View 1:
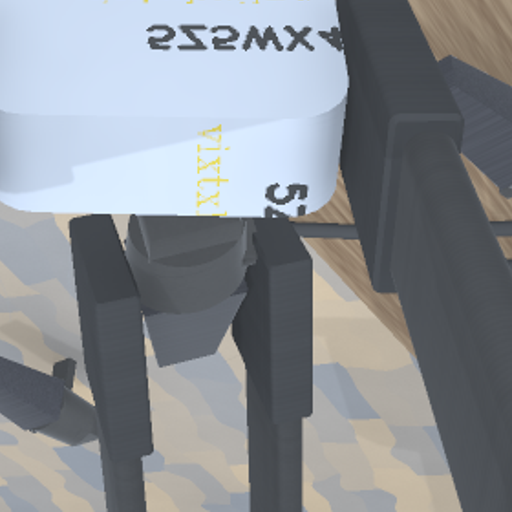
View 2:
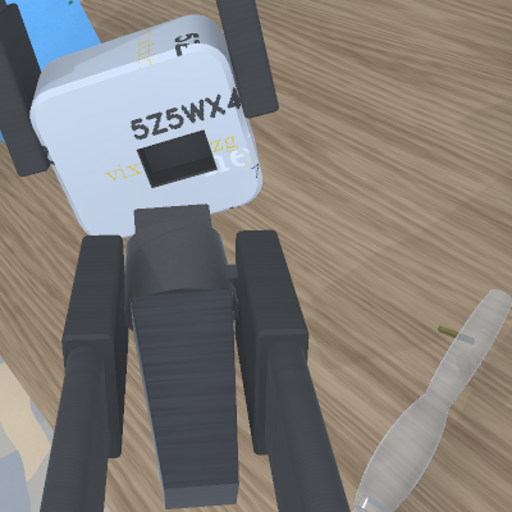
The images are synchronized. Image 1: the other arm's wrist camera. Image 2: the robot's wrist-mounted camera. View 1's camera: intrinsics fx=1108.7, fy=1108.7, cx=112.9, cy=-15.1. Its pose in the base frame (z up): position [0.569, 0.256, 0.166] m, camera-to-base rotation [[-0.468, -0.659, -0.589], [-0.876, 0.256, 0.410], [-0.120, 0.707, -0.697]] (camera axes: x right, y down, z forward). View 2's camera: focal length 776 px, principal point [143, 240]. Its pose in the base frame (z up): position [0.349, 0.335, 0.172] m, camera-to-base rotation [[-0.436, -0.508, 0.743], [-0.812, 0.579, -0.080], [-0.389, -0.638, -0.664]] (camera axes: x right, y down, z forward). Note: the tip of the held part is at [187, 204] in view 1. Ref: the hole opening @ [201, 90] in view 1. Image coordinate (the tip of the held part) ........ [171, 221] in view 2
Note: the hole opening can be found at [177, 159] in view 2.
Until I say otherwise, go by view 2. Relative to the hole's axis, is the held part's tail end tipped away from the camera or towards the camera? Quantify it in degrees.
15° away
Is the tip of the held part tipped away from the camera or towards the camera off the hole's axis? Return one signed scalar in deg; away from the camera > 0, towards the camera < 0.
-15
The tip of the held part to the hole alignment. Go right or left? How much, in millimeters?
2 mm right
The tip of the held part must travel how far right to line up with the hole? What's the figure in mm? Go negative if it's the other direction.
+2
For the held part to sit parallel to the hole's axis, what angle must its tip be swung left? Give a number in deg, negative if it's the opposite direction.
-3
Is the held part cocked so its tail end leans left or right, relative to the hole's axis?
right
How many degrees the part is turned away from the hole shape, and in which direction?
16° clockwise
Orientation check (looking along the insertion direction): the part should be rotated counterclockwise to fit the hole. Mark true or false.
True
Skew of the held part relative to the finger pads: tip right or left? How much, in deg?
3° left
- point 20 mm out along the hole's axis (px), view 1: [199, 199]
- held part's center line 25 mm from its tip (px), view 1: [184, 277]
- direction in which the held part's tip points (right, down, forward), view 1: [-0.03, -0.62, -0.79]
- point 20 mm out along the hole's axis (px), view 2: [179, 215]
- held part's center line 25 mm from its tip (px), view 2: [184, 340]
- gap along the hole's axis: 21 mm
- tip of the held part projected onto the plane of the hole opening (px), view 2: [169, 162]
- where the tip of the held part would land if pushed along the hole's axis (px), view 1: [188, 90]
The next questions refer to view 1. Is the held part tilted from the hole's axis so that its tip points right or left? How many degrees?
1° right
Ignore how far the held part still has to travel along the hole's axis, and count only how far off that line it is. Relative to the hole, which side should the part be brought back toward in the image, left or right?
Right
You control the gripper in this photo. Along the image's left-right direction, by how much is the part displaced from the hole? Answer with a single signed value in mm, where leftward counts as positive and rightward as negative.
+2 mm
